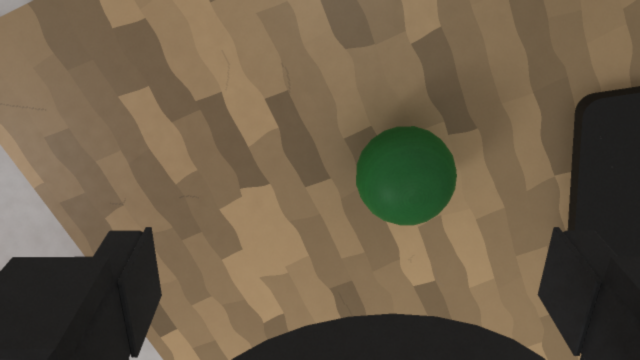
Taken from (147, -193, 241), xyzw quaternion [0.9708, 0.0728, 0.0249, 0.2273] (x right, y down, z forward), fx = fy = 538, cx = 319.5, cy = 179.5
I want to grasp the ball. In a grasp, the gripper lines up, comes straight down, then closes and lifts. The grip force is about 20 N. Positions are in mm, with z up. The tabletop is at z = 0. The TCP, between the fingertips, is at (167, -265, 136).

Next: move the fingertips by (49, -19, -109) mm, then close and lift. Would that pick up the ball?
Yes

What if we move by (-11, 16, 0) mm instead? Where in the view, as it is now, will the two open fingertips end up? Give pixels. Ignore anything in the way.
(110, 196) and (523, 197)

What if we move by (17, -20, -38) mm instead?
(240, 248) and (527, 248)
